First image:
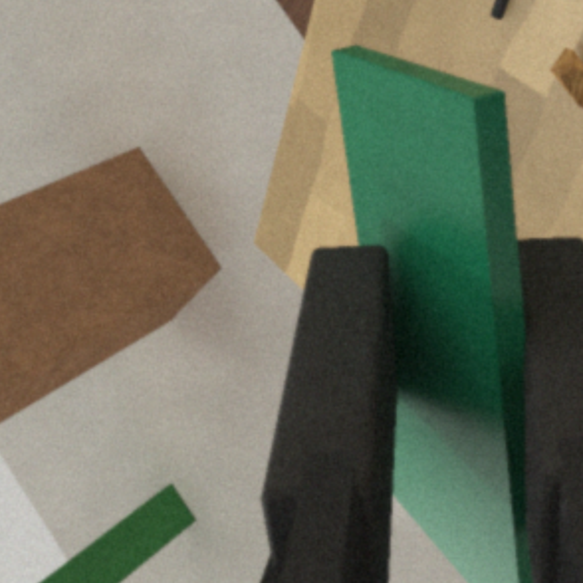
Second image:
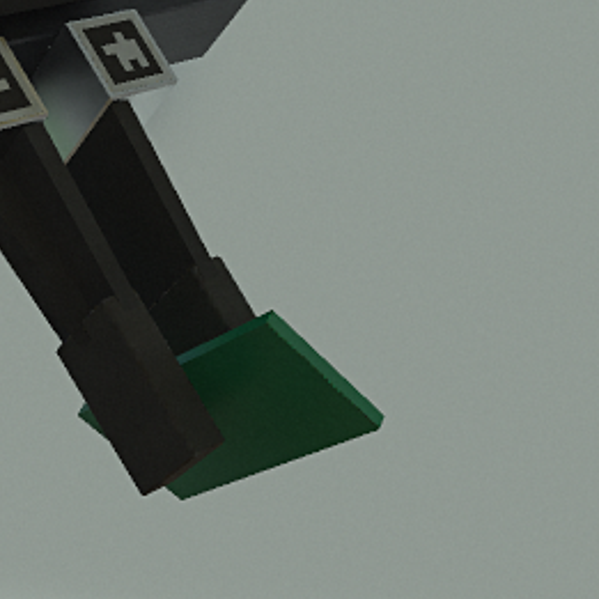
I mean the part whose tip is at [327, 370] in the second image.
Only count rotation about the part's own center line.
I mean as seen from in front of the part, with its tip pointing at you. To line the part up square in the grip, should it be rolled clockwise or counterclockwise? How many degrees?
Clockwise, 30 degrees
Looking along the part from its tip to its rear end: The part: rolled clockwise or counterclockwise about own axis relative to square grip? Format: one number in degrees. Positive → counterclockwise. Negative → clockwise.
30
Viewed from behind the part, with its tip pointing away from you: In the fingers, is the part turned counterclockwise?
No
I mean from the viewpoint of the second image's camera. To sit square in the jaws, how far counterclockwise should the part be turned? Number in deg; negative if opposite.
-30
